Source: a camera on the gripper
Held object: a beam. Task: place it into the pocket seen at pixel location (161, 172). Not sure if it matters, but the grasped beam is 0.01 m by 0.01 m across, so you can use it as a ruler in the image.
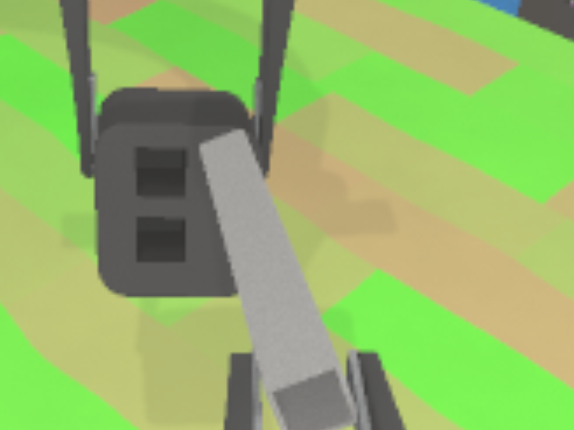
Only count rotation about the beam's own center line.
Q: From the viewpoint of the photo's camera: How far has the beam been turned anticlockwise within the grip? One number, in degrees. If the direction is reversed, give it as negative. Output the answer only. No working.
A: +20

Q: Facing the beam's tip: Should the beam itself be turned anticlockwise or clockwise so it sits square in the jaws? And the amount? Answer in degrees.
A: Anticlockwise, 20°

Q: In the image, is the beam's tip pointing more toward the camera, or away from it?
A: Away
